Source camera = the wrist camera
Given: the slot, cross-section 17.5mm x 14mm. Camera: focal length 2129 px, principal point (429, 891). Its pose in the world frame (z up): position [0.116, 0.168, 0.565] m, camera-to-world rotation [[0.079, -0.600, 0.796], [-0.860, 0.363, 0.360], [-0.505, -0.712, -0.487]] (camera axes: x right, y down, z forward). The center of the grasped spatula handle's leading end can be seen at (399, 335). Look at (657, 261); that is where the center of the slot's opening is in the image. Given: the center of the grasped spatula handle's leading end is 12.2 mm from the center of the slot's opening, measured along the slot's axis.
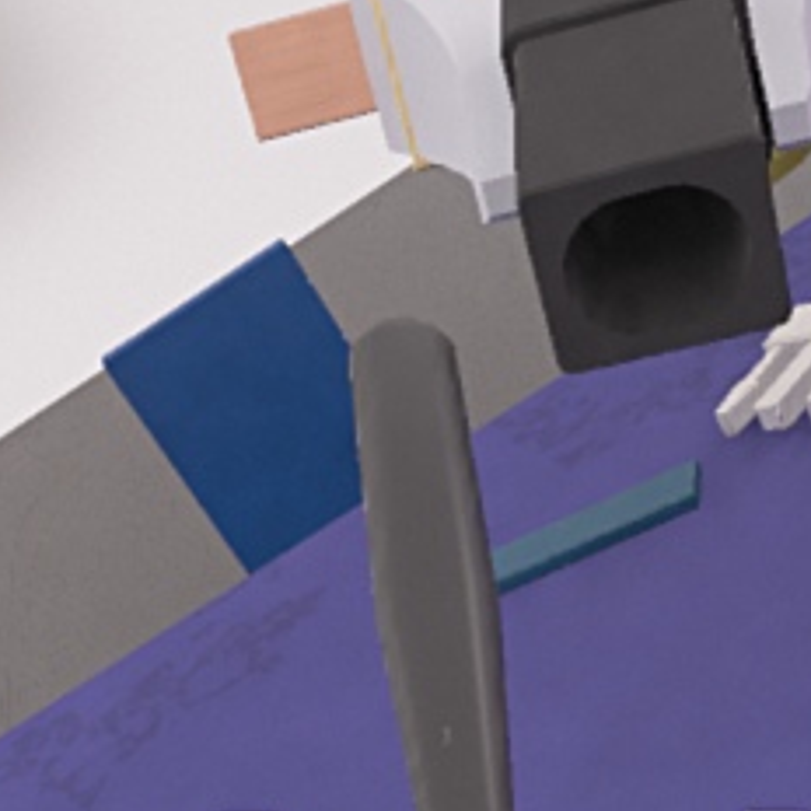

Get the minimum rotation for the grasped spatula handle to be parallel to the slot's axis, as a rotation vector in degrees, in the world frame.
[0, 6, -4]
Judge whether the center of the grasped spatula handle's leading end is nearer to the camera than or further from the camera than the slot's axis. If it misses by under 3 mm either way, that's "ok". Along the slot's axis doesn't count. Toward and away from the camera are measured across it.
ok
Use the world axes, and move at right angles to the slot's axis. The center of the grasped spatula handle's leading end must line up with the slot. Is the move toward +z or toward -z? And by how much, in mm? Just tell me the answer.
-z, 10.8 mm
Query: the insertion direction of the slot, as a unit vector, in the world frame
[0.99, 0.00, 0.11]
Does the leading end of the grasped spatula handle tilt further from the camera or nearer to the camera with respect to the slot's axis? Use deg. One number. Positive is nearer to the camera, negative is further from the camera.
4
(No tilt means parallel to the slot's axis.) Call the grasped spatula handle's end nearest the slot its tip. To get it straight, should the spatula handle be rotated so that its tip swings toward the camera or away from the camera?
Away from the camera
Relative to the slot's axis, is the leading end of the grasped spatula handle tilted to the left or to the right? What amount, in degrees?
Left, 6°
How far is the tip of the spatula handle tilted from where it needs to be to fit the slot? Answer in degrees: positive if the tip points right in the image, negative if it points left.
-6°
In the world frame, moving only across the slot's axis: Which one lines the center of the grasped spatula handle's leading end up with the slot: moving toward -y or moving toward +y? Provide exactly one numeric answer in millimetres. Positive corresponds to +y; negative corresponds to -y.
-20.9
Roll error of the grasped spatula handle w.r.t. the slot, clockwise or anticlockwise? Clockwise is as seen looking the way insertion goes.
Clockwise
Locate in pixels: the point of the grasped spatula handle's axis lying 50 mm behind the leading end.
(450, 702)
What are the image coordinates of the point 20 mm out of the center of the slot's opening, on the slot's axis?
(669, 367)
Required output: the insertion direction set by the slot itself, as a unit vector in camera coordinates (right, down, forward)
[0.03, -0.67, 0.74]
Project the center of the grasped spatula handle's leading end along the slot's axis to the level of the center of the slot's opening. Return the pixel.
(404, 272)
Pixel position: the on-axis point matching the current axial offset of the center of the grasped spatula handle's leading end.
(664, 324)
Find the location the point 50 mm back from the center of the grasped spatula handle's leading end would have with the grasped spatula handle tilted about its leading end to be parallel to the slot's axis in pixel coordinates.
(374, 669)
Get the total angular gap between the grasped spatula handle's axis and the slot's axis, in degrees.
7°
